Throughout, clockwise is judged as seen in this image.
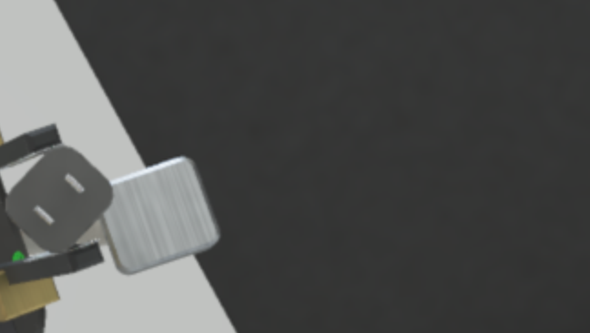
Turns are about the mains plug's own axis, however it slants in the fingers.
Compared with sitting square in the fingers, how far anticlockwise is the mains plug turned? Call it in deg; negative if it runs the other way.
26.9
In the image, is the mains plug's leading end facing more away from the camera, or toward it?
toward
